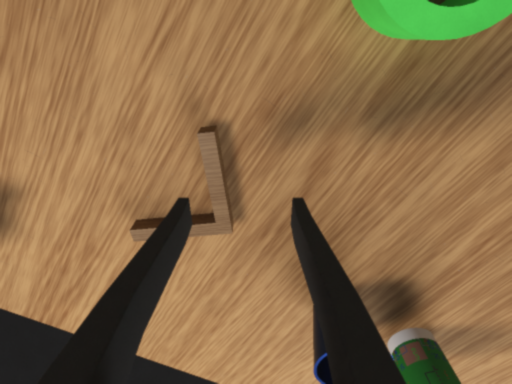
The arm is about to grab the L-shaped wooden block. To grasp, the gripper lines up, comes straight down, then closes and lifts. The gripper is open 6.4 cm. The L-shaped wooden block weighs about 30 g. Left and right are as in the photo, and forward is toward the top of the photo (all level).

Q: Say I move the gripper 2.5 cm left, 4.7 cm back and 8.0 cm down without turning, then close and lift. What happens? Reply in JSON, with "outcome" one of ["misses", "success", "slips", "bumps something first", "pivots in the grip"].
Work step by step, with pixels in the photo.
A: Open fingertips: [186, 207] and [253, 207]
Their height above the table: 1.4 cm
Way in: clear.
The fingers overlap it by 0.5 cm from their tips.
Width at the pads: 1.5 cm
Once gripped, the pads press on it head-on.
Weight: about 30 g
Center of mass: [197, 204], 2.3 cm horizontally from the middle of where it's gripped
The pads can hold that.
Answer: {"outcome": "success"}
